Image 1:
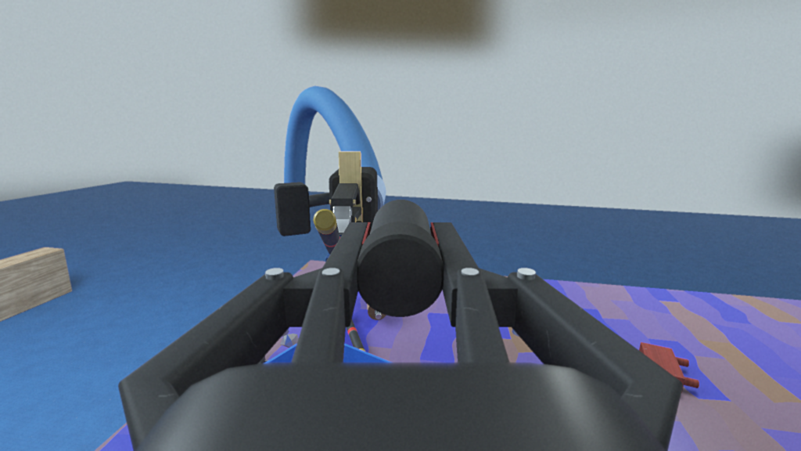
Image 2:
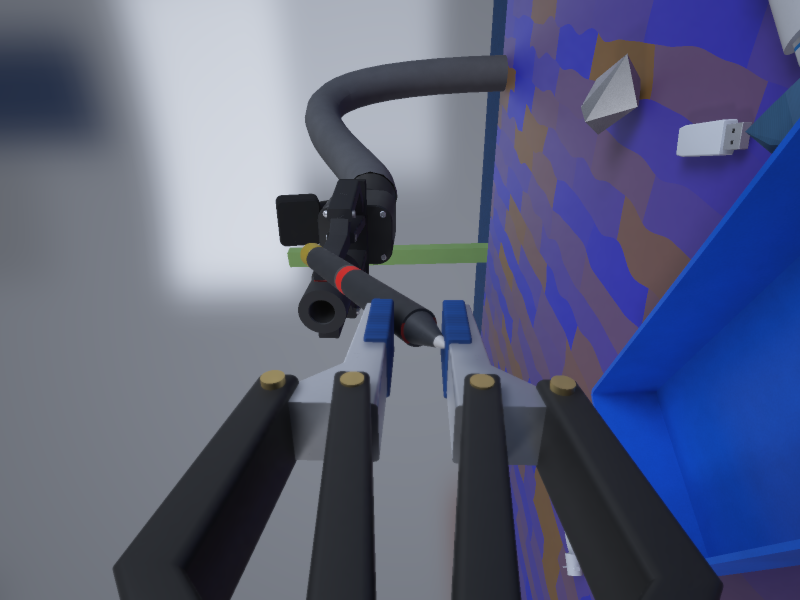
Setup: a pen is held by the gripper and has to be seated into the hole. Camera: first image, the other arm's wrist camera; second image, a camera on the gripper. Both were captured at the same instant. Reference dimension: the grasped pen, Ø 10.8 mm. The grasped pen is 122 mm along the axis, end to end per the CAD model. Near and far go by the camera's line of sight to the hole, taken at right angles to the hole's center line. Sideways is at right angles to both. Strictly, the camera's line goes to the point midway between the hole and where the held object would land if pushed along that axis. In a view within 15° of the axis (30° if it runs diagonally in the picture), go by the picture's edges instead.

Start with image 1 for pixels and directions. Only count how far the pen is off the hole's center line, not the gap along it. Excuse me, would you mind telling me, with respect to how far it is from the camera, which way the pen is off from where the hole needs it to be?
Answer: Too far from the camera
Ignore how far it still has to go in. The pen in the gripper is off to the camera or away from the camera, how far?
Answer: Away from the camera, 13.9 mm.
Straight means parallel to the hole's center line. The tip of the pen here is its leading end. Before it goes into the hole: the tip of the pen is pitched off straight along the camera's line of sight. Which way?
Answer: Toward the lens
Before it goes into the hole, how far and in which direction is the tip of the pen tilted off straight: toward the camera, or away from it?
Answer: 28° toward the camera
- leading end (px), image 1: [324, 219]
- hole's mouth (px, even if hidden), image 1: [400, 226]
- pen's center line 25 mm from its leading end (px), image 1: [327, 228]
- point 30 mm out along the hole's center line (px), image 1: [401, 210]
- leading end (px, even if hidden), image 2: [311, 254]
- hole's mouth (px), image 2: [322, 312]
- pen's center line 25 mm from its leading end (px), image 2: [327, 265]
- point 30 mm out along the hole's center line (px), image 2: [309, 341]
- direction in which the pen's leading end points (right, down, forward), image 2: [-0.44, -0.27, 0.86]
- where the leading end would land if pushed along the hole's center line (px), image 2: [317, 244]
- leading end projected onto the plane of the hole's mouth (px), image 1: [318, 227]
